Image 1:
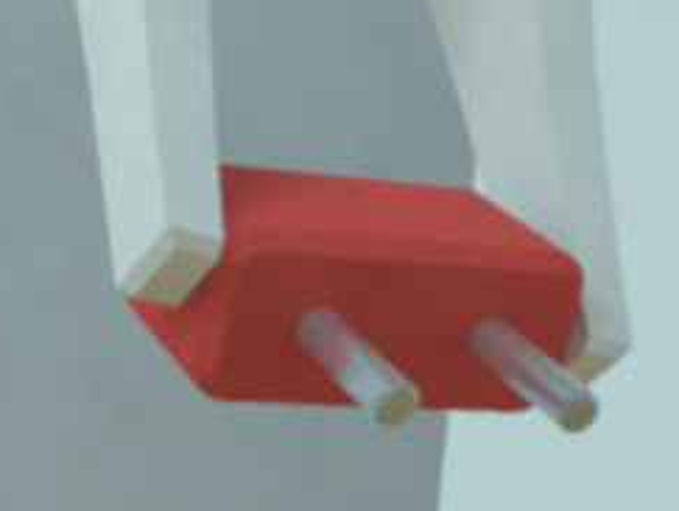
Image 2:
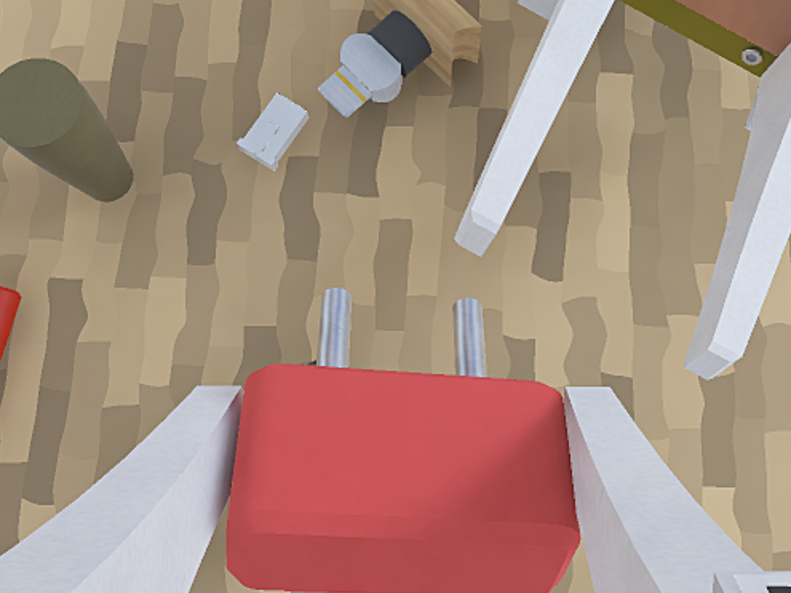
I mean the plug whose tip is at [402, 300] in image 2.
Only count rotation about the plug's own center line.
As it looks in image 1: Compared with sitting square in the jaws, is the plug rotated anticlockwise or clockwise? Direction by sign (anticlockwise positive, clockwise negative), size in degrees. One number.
9

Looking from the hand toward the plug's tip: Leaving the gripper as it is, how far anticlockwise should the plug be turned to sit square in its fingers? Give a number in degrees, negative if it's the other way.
9

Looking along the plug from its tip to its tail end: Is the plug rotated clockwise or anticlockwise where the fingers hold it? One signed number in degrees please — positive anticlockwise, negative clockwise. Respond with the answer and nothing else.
9

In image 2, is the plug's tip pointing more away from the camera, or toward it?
away
